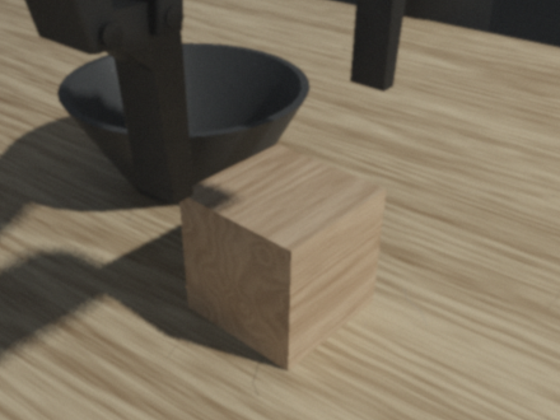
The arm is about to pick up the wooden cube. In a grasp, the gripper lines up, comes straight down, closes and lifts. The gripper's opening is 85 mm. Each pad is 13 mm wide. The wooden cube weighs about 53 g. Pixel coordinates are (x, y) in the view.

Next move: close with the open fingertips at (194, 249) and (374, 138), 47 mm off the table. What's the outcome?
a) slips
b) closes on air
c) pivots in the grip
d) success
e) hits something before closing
b
